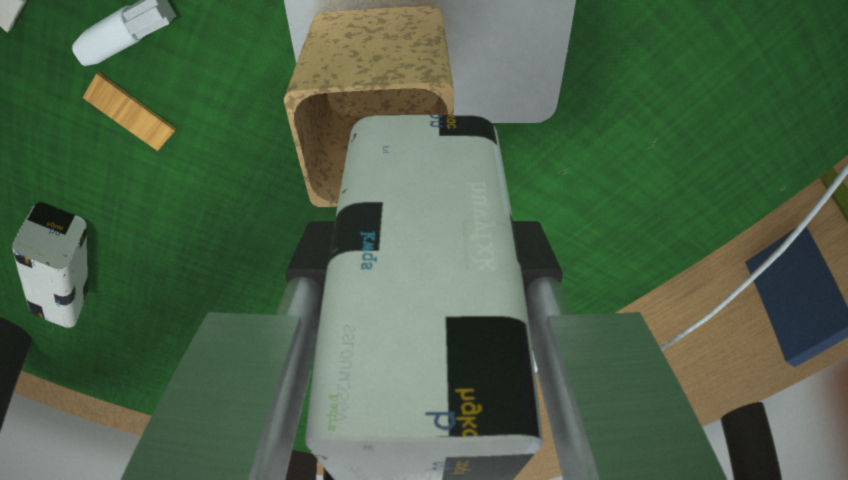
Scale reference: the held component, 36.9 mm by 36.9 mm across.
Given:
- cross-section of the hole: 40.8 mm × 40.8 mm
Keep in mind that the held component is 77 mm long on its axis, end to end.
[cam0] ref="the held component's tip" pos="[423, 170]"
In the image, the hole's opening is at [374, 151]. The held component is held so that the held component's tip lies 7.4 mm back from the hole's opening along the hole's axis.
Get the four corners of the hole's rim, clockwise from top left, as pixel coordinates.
[288, 96], [448, 87], [446, 199], [315, 204]
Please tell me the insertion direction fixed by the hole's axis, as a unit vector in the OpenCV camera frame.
[-0.03, -0.78, 0.63]
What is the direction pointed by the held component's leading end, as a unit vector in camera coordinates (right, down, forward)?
[0.00, -0.76, 0.65]
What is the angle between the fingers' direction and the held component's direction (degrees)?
21 deg
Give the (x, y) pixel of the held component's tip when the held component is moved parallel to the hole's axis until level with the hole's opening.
[423, 152]
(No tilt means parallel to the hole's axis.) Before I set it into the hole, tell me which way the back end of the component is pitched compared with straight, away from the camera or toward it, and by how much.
Toward the camera by 2°
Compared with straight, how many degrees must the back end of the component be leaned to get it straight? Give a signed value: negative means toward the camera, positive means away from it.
+2°
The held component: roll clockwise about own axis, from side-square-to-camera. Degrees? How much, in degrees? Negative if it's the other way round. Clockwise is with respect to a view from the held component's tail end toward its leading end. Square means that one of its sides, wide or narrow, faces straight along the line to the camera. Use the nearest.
0
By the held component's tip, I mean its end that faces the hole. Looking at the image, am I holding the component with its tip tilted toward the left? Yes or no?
No
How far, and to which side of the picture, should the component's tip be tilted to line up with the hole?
2° to the left
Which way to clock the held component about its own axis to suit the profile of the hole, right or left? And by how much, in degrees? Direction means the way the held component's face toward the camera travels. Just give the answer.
left, 1 deg
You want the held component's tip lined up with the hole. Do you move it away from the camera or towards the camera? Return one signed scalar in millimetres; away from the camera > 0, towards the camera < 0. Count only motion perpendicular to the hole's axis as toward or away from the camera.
-0.3
